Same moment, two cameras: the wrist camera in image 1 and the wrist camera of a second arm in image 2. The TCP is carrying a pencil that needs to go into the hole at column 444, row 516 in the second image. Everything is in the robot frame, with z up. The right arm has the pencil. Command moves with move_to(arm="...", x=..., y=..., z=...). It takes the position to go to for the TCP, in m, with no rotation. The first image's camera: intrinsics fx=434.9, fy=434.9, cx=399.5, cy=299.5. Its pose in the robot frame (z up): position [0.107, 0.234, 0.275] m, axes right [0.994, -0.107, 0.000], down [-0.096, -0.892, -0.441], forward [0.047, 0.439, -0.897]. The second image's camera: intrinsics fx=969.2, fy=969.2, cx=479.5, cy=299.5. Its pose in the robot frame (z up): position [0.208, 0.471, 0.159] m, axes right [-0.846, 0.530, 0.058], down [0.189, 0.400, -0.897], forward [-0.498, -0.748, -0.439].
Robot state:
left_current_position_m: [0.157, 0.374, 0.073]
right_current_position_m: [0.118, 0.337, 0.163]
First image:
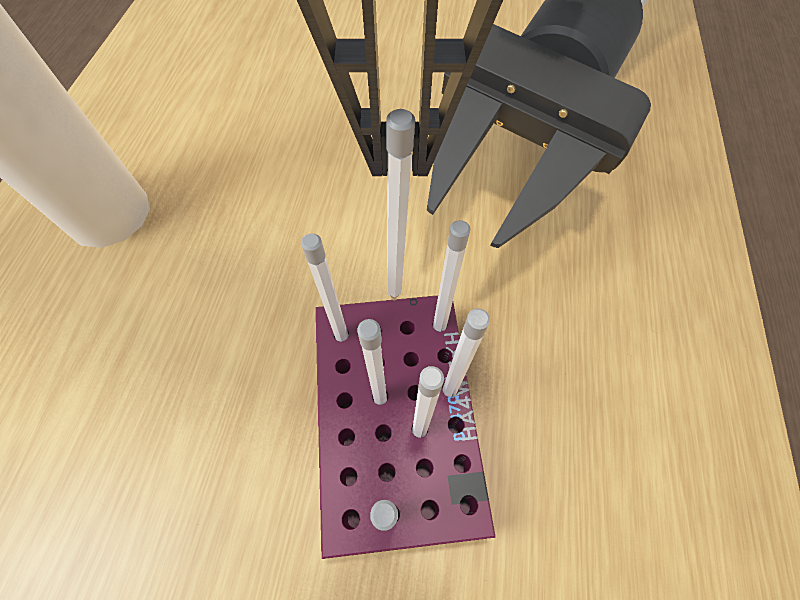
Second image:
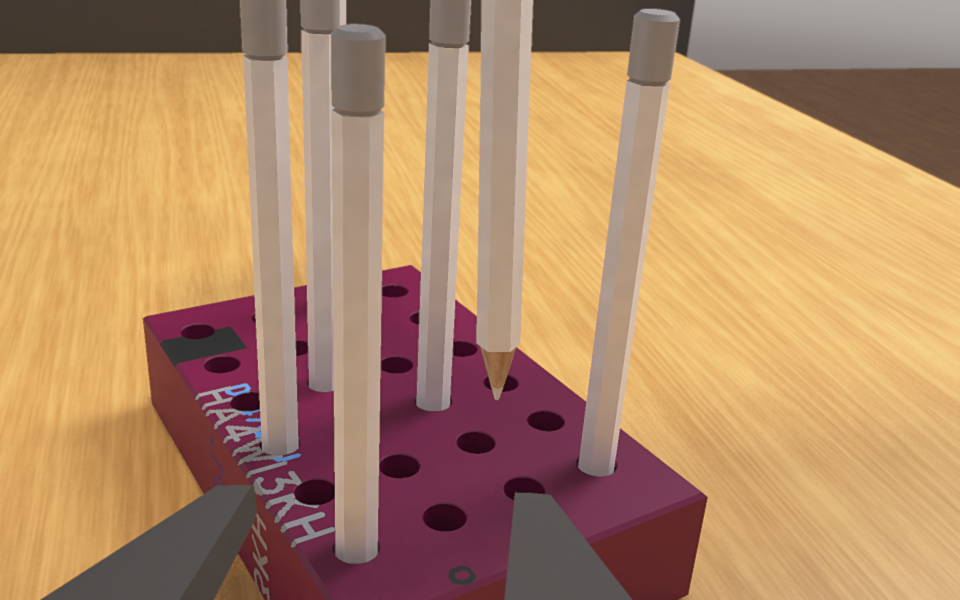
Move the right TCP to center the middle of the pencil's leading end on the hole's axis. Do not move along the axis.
move_to(arm="right", x=0.125, y=0.332, z=0.163)
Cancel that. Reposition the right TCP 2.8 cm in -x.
move_to(arm="right", x=0.090, y=0.337, z=0.163)
